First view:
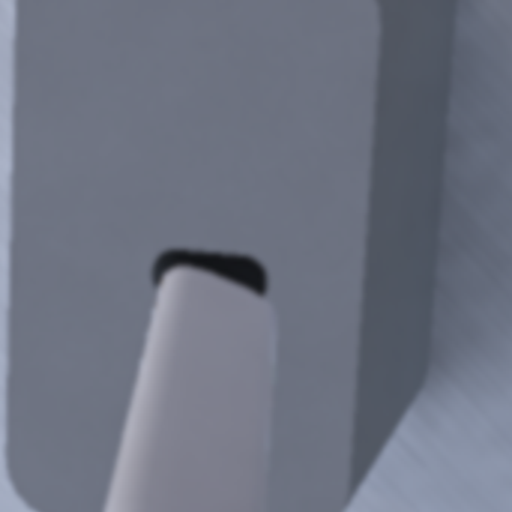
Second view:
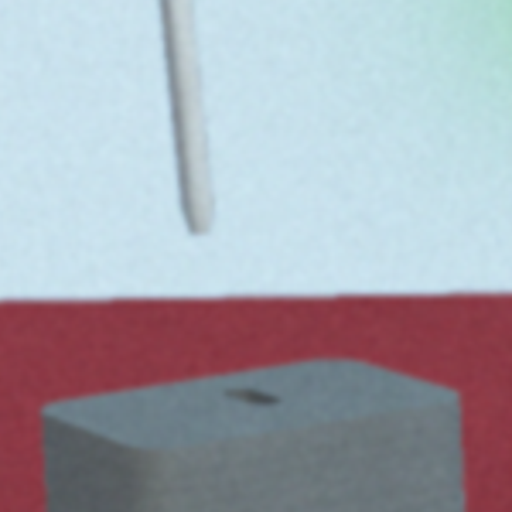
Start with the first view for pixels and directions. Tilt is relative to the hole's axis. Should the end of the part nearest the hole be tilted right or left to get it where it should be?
right
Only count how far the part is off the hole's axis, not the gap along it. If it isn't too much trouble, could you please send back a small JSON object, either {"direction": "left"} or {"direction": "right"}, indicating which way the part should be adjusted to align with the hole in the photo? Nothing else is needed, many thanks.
{"direction": "left"}
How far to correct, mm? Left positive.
6.2 mm
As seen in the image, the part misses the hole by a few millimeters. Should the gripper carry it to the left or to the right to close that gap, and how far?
To the left, 6.2 mm
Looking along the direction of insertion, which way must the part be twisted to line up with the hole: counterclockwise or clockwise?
counterclockwise
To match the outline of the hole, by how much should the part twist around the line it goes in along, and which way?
Anticlockwise, 20°.
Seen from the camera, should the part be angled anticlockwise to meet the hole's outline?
Yes
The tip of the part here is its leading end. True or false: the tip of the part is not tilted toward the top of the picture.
False
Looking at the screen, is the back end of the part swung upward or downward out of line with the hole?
downward
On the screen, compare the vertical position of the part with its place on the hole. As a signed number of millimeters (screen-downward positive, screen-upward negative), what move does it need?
+3.4 mm
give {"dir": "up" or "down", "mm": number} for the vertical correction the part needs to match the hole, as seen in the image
{"dir": "down", "mm": 3.4}
